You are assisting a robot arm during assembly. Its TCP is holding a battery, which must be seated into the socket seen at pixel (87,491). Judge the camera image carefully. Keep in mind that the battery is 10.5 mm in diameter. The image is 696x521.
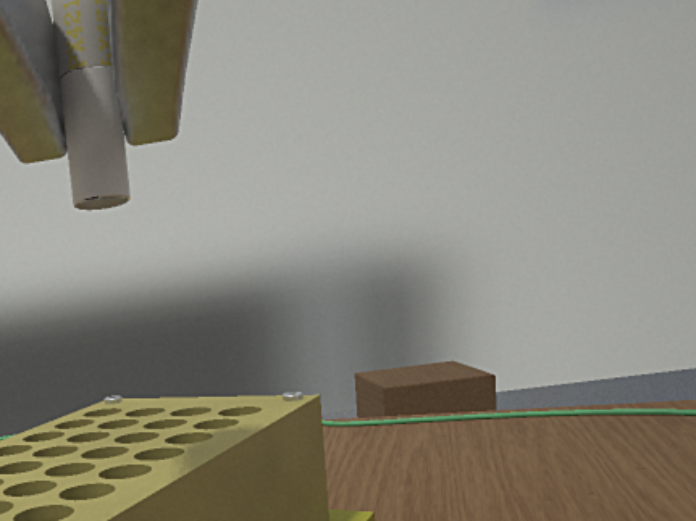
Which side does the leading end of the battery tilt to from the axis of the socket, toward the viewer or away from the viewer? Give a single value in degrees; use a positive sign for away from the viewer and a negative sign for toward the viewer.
-8

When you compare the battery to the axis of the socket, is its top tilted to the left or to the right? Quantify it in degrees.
right, 1°

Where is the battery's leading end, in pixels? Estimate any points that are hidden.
(102, 204)

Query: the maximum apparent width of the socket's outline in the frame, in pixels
58 px

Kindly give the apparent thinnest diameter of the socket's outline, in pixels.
15 px

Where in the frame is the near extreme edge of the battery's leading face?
(102, 198)

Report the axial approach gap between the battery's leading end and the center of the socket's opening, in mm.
53.8 mm

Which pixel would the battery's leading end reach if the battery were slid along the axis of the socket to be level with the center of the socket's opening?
(137, 487)

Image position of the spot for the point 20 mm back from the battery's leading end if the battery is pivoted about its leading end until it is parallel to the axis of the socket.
(87, 87)

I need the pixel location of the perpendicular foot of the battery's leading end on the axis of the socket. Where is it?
(48, 212)
